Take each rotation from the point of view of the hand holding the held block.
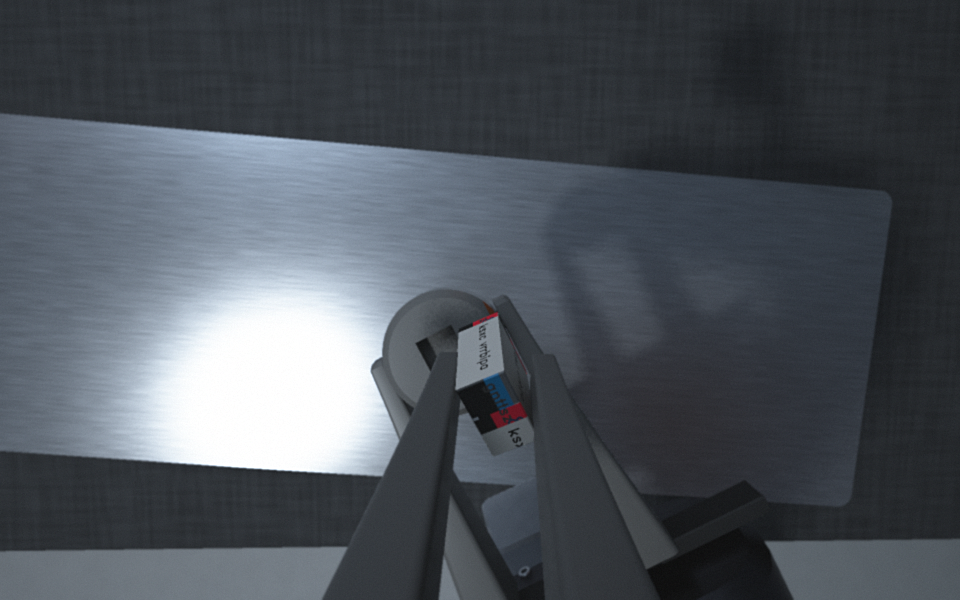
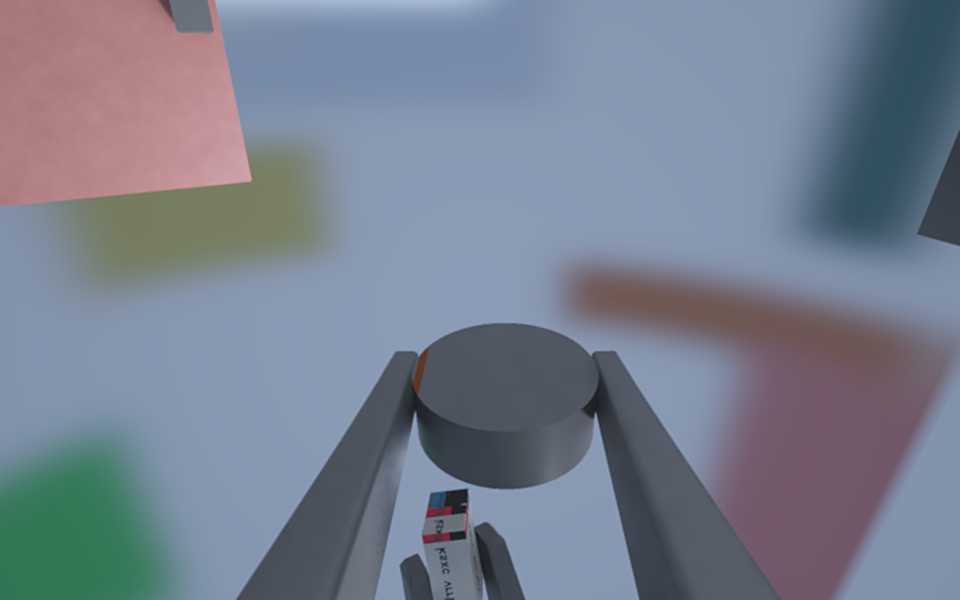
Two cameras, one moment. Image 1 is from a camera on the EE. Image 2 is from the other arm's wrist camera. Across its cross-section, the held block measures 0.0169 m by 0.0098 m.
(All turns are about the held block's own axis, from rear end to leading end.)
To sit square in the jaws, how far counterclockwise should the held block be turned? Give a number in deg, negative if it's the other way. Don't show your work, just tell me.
-25.1
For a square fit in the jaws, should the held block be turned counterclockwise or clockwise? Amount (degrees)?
25.1 deg clockwise
